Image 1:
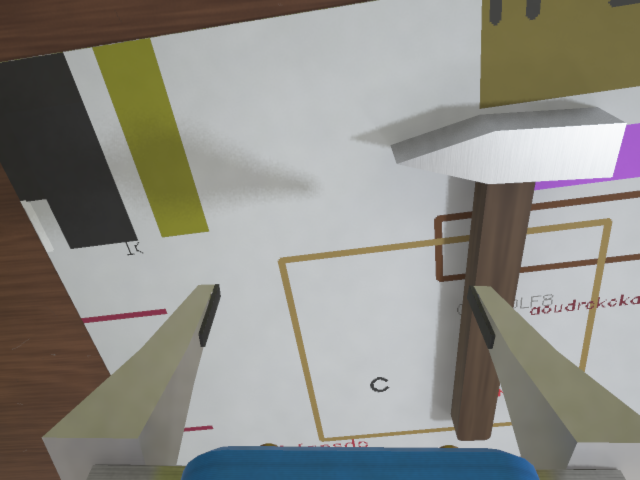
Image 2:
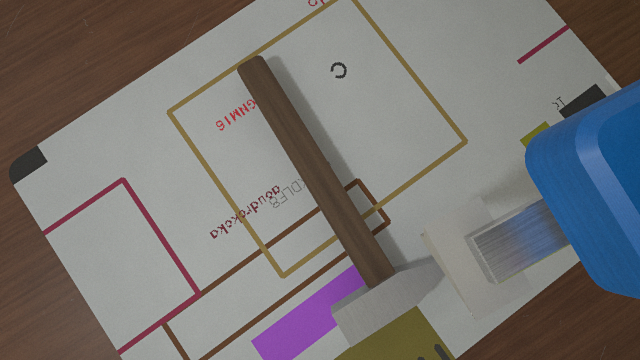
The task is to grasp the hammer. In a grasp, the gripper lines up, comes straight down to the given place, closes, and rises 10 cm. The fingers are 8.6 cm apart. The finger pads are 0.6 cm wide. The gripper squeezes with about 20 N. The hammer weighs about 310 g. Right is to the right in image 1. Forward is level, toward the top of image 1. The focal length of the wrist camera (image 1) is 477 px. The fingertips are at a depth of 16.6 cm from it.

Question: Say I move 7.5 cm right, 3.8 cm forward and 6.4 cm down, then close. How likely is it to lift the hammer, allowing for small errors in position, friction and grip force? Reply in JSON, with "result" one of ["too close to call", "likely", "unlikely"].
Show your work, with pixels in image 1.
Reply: Open fingertips: (416, 126) and (622, 126)
Their height above the table: 0.6 cm
Way in: clear.
The fingers overlap it by 1.6 cm from their tips.
They meet a corner or a slope.
That's too steep for friction to hold.
Answer: {"result": "unlikely"}
